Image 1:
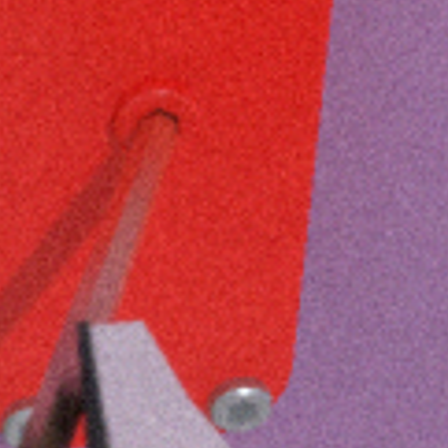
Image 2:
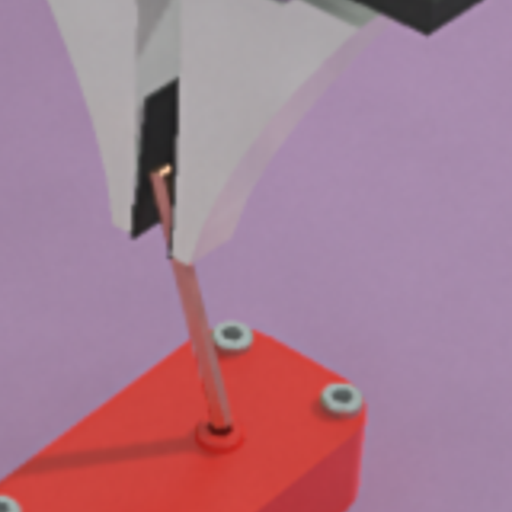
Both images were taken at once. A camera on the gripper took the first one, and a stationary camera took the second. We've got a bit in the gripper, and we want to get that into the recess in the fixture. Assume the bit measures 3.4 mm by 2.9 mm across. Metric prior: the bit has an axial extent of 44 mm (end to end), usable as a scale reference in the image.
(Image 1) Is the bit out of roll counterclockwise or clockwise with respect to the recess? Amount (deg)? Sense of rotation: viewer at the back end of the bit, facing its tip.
1° counterclockwise
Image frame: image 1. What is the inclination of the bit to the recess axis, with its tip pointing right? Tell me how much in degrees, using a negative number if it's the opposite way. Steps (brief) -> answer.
Tip at (159, 128)
30 mm back along its center line: (69, 377)
If it were straight, that would be at (222, 382)
The difference has a component of 147.1 px left
At about 14.63 px/mm, that's 147.1 / 14.63 = 10.1 mm
Its back end leans asin(10.1 / 30) = 20° that way, so its tip points right
So: 20
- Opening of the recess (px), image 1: (158, 129)
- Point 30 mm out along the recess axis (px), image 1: (221, 381)
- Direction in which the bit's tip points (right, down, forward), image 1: [0.25, -0.66, 0.70]
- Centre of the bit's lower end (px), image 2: (222, 423)
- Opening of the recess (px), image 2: (220, 428)
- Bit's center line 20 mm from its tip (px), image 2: (194, 310)
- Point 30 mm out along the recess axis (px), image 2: (230, 277)
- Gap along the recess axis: 0.6 mm
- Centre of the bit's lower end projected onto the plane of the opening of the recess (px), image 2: (222, 426)
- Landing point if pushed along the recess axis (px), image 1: (158, 124)
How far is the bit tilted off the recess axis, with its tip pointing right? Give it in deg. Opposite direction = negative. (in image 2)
16
